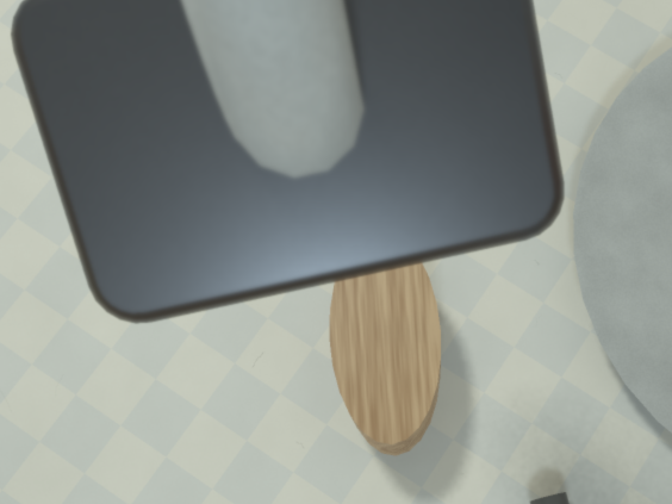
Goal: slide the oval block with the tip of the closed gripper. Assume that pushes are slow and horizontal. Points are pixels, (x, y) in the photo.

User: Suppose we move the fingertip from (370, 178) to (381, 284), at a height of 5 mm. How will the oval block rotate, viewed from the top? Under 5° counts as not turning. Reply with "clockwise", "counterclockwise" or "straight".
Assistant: straight
